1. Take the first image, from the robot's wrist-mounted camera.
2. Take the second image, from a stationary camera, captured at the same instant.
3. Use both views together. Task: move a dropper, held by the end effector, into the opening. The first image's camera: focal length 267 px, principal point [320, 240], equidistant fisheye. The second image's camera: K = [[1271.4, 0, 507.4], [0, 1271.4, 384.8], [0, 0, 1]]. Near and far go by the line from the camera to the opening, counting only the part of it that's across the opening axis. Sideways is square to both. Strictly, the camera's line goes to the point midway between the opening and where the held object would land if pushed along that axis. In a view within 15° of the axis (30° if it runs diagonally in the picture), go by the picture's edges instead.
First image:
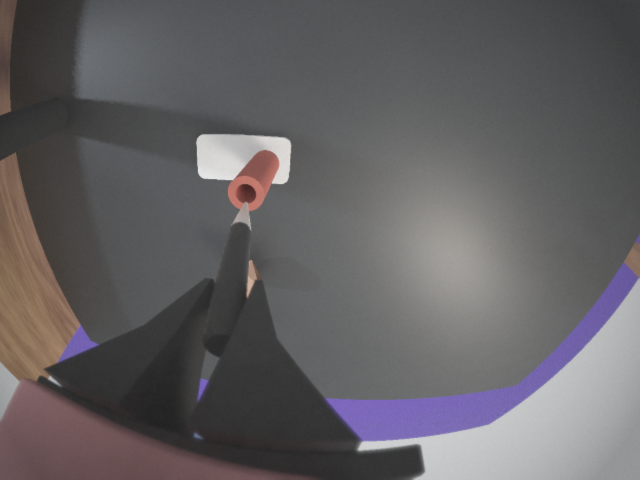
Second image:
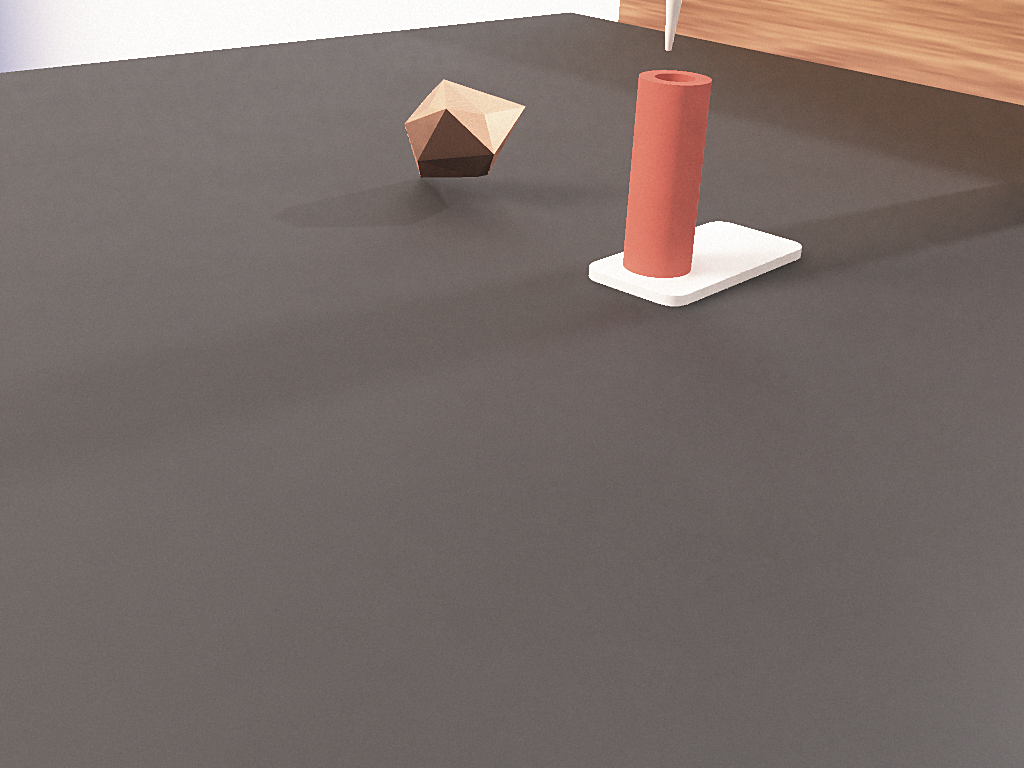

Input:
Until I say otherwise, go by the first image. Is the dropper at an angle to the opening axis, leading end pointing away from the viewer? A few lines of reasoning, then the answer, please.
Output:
Leading end at [246, 203]
50 mm back along its center line: [240, 233]
If it were straight, that would be at [222, 246]
The difference has a component of 18.7 px toward the viewer
At about 1.6 px/mm, that's 18.7 / 1.6 = 11.7 mm
Its tail end leans asin(11.7 / 50) = 14° that way, so its leading end points away from the viewer
Answer: Yes

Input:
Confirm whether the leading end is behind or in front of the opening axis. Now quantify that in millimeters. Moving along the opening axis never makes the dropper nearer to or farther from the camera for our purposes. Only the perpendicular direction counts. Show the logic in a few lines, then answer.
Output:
The first image: leading end at [246, 203], opening at [245, 193]
The second image: leading end at [668, 49], opening at [675, 77]
Let g be the gap along the axis, d the offset away from the first image's camera, and s the offset to the right in the first image
s ≈ 3.5 mm
In the first image it looks 5.2 mm out along the axis: 0.47 g + 0.88 d - 0.02 s = 5.2
In the second image it looks 9.5 mm out along the axis: 0.98 g + 0.17 d - 0.08 s = 9.5
Solving: g = 9.9 mm, d = 0.7 mm
Answer: 0.7 mm behind

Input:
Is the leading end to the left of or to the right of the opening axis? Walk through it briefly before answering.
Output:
Leading end at [246, 203], opening at [245, 193]
Gap along the axis ≈ 9.9 mm
Pushed straight in, it lands at [249, 197]
Its miss has a component of 5.0 px to the right
Scale that way ≈ 1.43 px/mm
Offset = 5.0 / 1.43 = 3.5 mm
Answer: Right
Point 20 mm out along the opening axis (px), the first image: [237, 206]
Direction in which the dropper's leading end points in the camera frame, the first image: [-0.20, -0.41, 0.89]
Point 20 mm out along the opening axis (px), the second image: [680, 20]
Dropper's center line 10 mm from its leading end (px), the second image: [671, 22]
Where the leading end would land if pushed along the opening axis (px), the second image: [665, 77]
